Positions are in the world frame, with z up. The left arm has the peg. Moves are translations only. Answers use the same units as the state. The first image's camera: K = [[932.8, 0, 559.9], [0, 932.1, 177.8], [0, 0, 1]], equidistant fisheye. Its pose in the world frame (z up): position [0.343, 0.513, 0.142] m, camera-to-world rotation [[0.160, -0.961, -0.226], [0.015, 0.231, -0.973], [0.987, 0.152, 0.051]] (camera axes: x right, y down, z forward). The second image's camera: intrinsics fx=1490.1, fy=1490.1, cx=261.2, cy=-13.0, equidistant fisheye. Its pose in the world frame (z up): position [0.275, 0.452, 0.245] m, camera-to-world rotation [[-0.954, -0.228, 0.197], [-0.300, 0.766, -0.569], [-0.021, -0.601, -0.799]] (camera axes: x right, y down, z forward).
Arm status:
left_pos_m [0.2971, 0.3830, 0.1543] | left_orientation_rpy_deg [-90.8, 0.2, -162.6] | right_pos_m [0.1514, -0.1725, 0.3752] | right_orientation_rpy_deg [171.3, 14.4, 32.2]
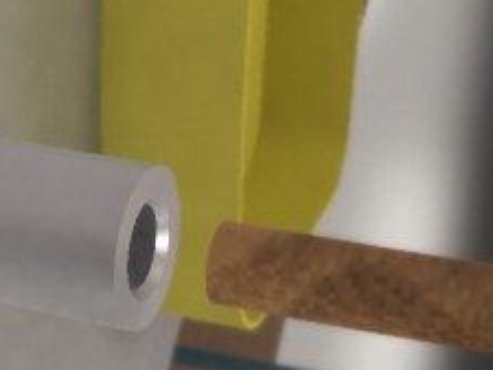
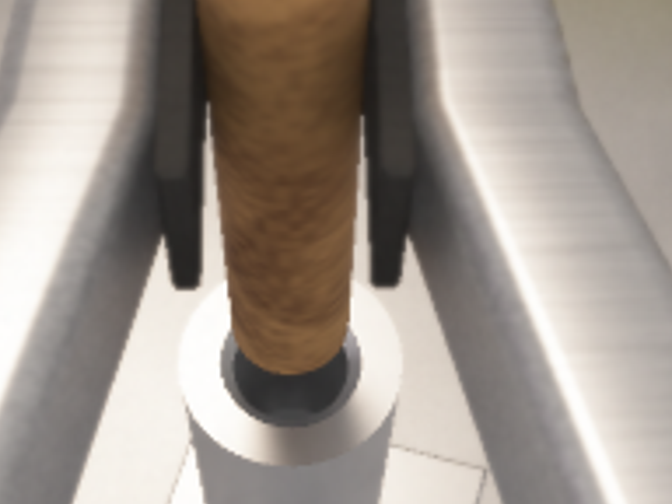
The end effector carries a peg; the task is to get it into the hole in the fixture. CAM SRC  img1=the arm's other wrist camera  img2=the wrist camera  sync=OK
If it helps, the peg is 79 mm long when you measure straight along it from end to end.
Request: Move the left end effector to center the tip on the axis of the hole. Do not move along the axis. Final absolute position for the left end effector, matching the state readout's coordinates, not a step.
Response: [0.2971, 0.3830, 0.1543]
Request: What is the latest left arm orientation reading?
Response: [-90.8, 0.2, -162.6]
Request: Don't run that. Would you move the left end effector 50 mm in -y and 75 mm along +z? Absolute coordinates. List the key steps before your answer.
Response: Now at [0.2971, 0.3830, 0.1543]
Move by [0.0000, -0.0500, 0.0750]
x: 0.2971 + 0.0000 = 0.2971
y: 0.3830 - 0.0500 = 0.3330
z: 0.1543 + 0.0750 = 0.2293
So: [0.2971, 0.3330, 0.2293]
